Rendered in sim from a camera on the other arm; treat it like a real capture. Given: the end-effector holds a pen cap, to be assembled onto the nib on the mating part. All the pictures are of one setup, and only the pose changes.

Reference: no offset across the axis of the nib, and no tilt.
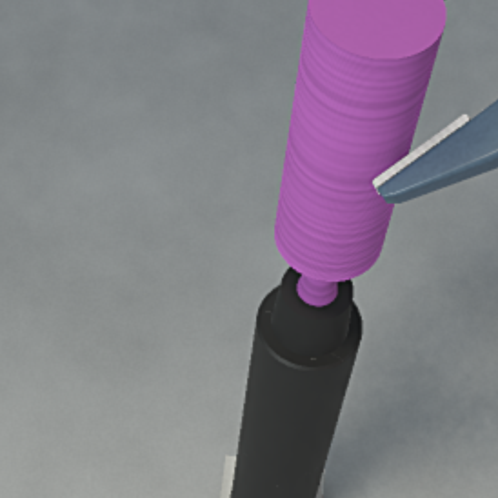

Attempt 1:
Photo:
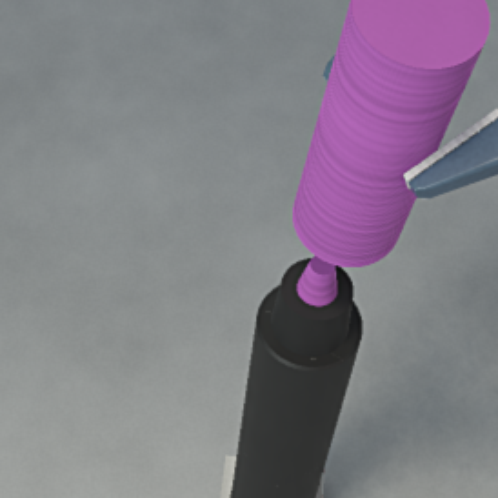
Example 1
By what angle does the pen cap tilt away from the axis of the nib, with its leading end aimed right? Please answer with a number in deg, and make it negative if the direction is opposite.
-3.5
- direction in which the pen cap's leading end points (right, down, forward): [-0.14, 0.46, 0.88]

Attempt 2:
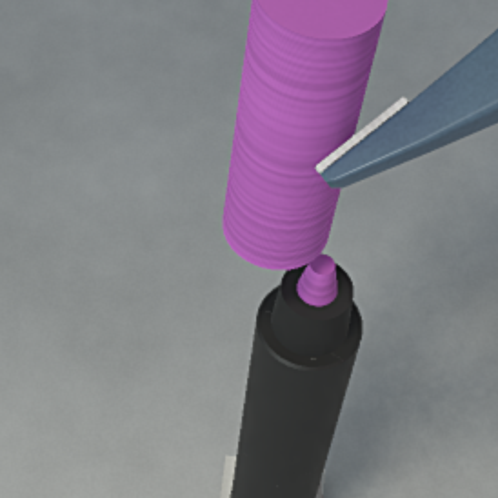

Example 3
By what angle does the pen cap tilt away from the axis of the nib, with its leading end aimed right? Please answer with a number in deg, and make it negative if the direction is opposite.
-1.4
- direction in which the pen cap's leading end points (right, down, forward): [-0.13, 0.56, 0.82]

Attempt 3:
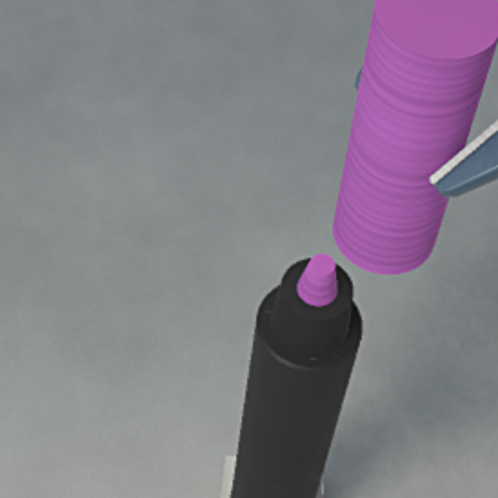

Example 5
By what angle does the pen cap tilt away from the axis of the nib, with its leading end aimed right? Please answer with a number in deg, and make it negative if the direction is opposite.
0.9
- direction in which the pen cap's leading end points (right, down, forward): [-0.08, 0.55, 0.83]

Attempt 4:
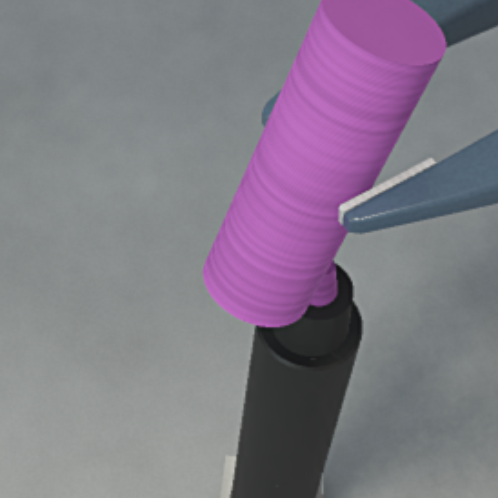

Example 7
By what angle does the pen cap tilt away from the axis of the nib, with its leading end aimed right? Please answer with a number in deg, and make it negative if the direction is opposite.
-13.0
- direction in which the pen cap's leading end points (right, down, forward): [-0.35, 0.67, 0.65]
